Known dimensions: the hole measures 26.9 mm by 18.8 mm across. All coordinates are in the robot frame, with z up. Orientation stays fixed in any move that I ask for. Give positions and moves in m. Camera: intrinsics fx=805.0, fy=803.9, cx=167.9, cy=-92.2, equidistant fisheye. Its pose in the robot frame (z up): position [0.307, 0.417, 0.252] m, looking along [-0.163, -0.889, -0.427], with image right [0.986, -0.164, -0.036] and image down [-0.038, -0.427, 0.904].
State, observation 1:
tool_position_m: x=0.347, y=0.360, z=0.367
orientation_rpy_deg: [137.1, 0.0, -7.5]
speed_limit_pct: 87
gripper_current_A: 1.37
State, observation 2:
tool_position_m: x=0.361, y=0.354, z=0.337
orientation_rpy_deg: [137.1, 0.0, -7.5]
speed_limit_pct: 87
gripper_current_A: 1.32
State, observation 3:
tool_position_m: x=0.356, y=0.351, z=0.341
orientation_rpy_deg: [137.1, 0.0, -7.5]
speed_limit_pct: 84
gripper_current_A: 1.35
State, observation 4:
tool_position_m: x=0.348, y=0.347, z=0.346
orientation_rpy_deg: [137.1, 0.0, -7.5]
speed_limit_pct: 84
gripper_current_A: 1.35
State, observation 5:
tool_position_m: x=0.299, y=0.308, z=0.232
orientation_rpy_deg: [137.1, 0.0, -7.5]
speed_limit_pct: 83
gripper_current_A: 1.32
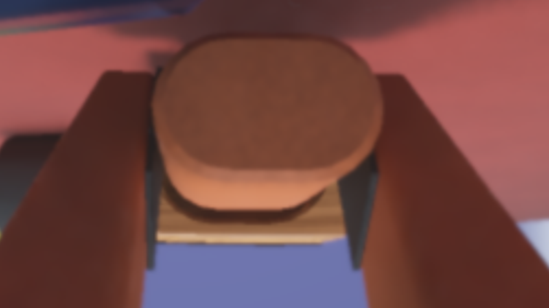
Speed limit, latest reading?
83%
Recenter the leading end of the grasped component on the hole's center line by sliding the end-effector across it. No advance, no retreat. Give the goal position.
x=0.299, y=0.308, z=0.232
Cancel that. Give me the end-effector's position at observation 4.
x=0.348, y=0.347, z=0.346
